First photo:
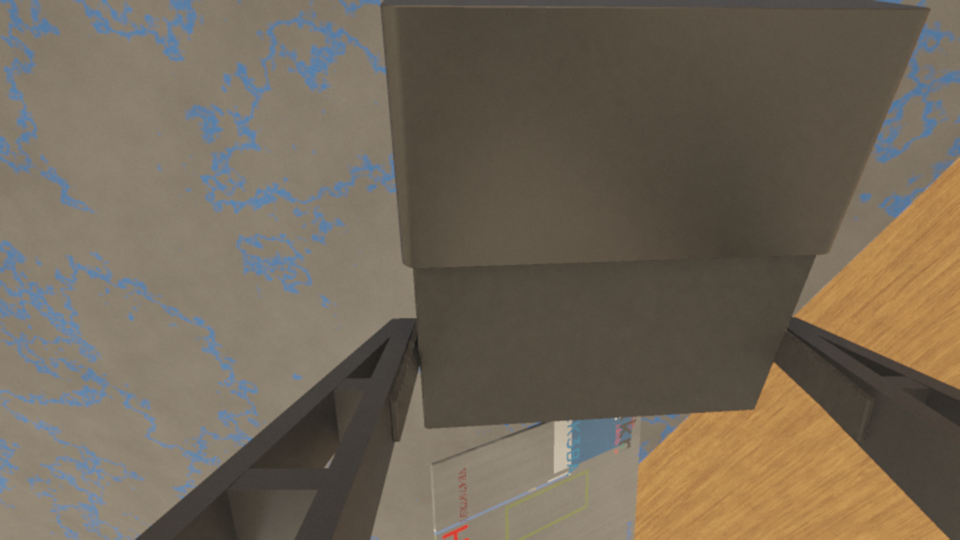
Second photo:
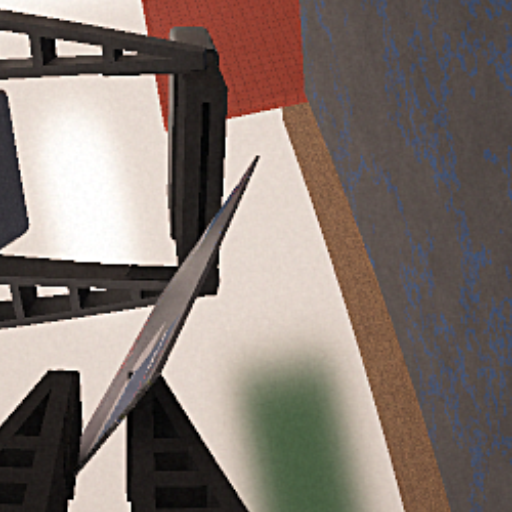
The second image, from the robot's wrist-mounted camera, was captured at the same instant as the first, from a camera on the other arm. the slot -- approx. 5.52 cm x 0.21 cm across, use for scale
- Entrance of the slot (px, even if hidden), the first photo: (587, 398)
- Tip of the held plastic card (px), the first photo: (550, 420)
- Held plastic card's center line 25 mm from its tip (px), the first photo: (549, 524)
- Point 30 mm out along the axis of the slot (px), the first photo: (572, 493)
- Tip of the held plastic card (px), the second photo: (206, 232)
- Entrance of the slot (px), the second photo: (202, 199)
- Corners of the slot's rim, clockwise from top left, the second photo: (202, 103), (210, 103), (202, 283), (195, 283)
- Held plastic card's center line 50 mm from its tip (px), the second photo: (149, 341)
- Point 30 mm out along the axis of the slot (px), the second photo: (212, 255)
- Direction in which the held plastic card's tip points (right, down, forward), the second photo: [0.31, -0.37, 0.88]
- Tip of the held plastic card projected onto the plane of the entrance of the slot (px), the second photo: (204, 221)
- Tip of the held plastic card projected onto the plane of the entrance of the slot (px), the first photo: (552, 397)
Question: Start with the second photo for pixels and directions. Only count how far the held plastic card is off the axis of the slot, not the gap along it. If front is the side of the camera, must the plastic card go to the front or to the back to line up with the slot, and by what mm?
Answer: To the front, 6.9 mm.
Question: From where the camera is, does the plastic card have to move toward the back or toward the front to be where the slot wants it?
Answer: front
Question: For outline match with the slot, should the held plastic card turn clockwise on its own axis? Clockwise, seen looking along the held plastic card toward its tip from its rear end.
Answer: No
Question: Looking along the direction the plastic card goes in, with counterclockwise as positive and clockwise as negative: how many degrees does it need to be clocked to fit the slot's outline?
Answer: 28°
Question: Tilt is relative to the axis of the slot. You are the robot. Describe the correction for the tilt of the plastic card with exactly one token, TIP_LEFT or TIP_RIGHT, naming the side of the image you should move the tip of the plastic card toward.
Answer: TIP_LEFT
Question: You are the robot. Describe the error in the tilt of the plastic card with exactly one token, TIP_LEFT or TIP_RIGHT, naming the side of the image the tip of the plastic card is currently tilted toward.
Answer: TIP_RIGHT
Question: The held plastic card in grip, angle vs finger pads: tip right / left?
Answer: Right
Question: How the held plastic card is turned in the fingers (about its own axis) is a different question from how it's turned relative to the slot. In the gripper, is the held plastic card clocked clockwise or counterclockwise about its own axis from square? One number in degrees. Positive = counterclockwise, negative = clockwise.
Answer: -28
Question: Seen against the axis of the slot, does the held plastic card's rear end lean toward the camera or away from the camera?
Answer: Toward
